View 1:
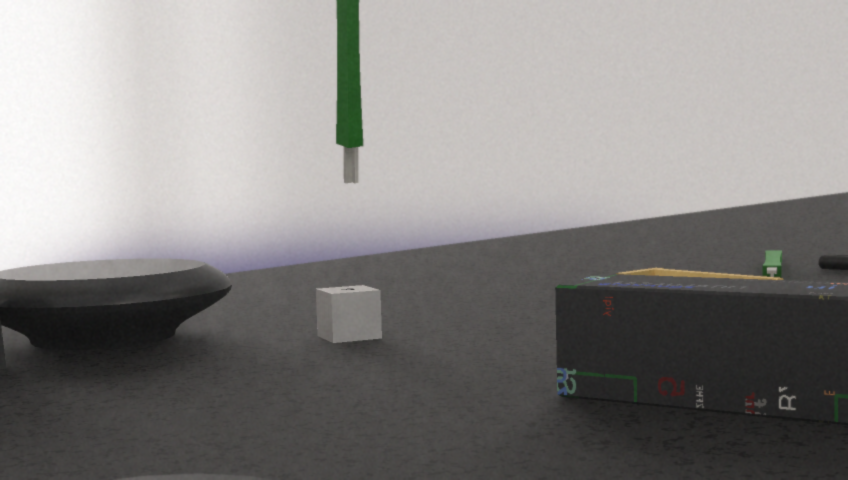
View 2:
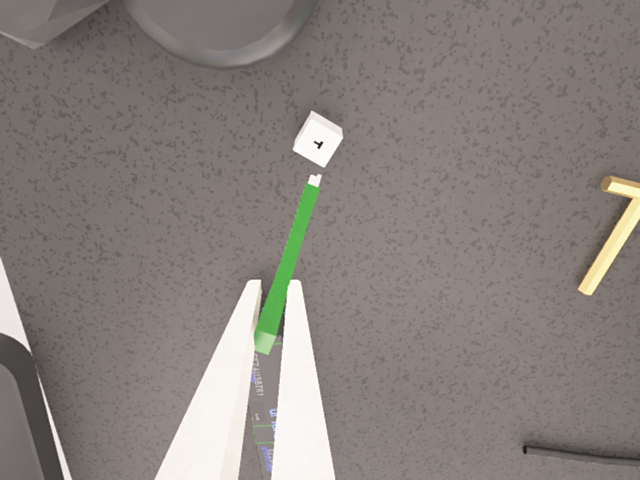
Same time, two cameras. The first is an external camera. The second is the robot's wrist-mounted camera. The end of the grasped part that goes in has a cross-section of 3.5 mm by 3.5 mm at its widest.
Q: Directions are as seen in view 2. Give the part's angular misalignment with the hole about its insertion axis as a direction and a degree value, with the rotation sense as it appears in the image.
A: anticlockwise 11 deg
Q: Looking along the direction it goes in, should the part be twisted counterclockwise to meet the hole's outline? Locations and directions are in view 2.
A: No.
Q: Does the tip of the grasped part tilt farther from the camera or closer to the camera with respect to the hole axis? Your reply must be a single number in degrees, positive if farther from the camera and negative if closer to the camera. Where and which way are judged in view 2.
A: -9
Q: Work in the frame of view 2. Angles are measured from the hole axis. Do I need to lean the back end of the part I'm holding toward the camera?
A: Yes.
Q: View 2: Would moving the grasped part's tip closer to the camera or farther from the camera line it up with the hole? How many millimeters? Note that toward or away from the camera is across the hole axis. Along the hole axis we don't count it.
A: Closer, 2.8 mm
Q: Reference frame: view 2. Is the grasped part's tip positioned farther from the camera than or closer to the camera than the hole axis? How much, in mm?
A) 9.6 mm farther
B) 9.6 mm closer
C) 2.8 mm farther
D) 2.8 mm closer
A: C
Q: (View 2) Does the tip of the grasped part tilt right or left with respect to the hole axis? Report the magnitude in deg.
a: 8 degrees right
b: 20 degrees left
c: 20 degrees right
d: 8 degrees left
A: a
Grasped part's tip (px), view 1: (350, 182)
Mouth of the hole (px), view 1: (347, 289)
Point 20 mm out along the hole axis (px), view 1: (345, 220)
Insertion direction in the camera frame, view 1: [0.03, 1.00, 0.08]
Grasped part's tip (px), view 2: (315, 177)
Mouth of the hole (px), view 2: (317, 143)
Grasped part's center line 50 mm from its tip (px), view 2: (285, 269)
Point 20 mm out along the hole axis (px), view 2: (317, 159)
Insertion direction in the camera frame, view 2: [0.01, -0.47, 0.88]
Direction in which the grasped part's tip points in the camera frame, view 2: [0.15, -0.60, 0.79]
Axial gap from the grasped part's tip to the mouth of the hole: 30.8 mm
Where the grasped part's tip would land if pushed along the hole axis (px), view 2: (316, 150)
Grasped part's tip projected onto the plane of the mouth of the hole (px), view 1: (353, 290)
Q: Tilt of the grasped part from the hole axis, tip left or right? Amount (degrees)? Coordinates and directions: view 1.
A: Left, 1 degree
